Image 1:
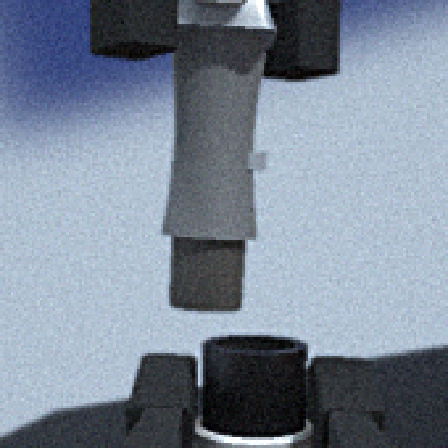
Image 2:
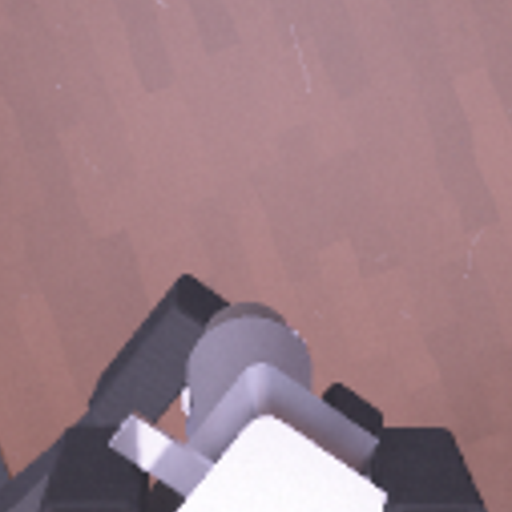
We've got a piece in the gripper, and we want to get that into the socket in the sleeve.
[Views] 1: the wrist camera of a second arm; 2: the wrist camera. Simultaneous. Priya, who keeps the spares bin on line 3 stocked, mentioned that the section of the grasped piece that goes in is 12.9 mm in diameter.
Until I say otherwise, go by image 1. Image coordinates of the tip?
x=205, y=307
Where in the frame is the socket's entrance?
x=255, y=343
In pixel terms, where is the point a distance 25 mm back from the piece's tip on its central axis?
x=212, y=161
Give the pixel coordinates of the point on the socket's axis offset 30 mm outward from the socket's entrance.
x=258, y=155
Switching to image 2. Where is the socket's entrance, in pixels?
x=244, y=429
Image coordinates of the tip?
x=247, y=344
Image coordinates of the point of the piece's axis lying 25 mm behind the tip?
x=252, y=414
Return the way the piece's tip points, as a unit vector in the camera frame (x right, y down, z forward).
[0.01, -0.34, 0.94]
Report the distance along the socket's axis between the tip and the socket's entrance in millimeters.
4 mm
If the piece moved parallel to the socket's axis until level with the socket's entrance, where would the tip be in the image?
x=247, y=335
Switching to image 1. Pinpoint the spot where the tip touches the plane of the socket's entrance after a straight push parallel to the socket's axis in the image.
x=205, y=330
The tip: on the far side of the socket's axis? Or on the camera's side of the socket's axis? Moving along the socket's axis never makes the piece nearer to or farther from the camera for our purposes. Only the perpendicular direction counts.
far side
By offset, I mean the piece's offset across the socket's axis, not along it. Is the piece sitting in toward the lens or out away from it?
out
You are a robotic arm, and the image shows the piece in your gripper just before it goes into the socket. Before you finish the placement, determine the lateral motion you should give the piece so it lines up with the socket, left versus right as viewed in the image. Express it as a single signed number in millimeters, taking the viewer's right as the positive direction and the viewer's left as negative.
+8 mm
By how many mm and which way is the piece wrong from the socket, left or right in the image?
8 mm left
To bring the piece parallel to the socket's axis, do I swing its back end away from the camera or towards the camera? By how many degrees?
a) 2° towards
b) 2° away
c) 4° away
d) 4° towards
a
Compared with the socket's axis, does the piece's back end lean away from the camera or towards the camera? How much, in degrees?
2° away
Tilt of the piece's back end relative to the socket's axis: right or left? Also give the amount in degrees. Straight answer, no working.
2° right
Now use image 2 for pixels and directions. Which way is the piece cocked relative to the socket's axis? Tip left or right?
left
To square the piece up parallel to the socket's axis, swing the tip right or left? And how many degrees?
3° right
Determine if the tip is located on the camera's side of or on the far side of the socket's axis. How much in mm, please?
14 mm to the camera's side
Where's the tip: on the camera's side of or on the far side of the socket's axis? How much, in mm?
14 mm to the camera's side
